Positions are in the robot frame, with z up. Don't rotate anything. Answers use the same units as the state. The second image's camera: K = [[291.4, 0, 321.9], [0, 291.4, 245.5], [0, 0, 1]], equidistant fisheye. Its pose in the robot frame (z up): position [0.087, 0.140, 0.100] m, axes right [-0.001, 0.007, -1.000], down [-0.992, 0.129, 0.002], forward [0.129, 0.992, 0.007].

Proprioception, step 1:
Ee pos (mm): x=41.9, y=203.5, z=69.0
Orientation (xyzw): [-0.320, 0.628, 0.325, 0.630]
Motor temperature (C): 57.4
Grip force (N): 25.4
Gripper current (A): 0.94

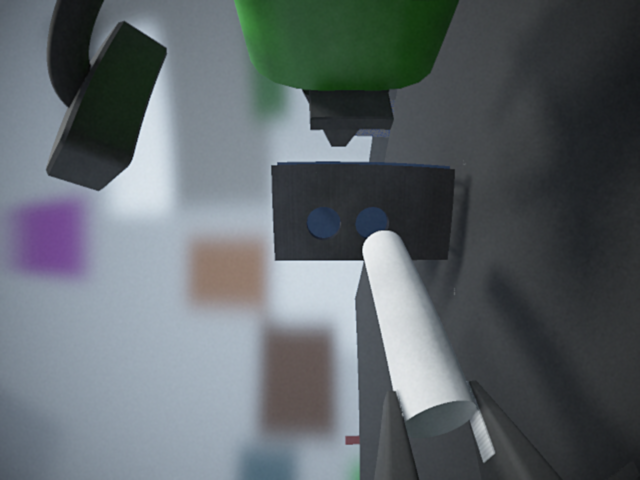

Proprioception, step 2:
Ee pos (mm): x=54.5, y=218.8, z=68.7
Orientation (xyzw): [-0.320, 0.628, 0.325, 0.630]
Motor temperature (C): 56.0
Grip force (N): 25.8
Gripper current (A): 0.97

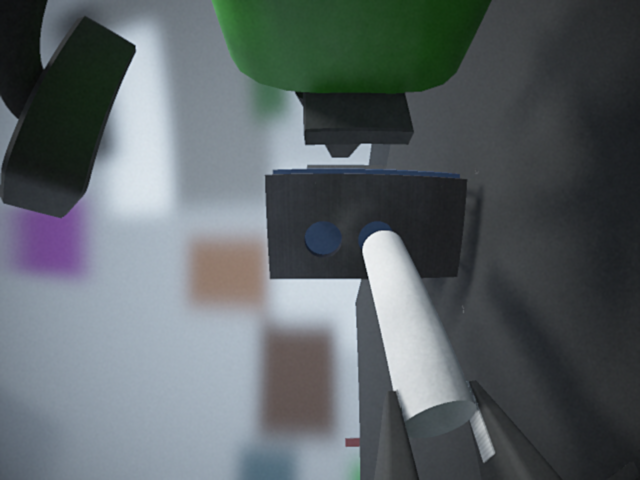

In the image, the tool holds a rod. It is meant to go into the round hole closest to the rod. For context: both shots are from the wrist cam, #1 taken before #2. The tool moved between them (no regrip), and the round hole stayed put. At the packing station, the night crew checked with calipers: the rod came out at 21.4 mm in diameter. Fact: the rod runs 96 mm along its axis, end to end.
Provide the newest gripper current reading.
0.97 A

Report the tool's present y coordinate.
218.8 mm

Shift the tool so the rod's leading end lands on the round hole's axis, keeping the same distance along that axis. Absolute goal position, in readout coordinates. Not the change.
x=54.4, y=218.9, z=68.6

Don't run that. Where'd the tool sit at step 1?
x=41.9, y=203.5, z=69.0
